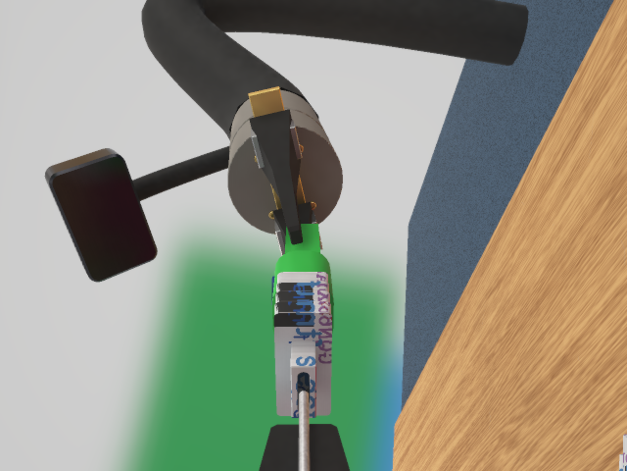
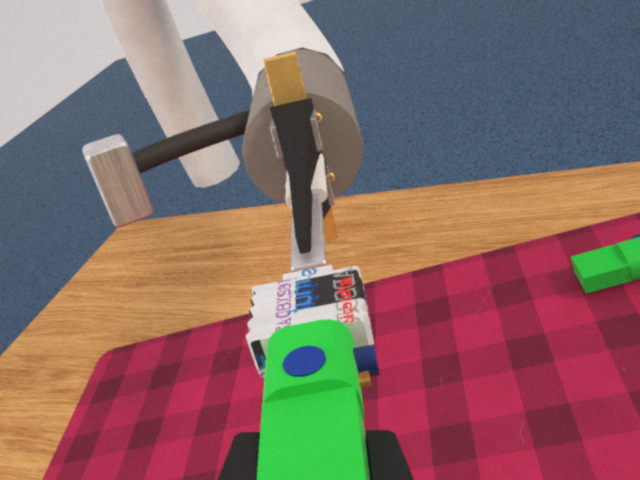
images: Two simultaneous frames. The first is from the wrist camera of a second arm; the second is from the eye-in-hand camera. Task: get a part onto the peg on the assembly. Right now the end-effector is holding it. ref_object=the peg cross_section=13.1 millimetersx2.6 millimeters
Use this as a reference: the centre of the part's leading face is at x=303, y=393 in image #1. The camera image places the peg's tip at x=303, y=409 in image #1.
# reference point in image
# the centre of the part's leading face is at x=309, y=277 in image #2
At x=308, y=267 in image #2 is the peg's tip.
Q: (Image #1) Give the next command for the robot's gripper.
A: It's lined up and straight, so guide it straight on.
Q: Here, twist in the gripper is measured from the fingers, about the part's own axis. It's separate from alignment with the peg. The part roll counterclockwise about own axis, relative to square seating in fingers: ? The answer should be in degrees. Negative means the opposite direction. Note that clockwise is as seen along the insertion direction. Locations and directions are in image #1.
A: +12
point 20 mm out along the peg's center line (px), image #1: x=303, y=364
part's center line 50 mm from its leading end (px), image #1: x=303, y=302
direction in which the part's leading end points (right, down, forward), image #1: [0.02, 0.40, -0.92]
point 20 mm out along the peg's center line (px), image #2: x=310, y=298
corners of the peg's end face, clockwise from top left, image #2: x=292, y=269, x=324, y=262, x=325, y=265, x=293, y=272
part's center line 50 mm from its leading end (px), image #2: x=312, y=372
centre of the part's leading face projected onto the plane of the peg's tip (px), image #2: x=309, y=267
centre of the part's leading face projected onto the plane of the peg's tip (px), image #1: x=303, y=409
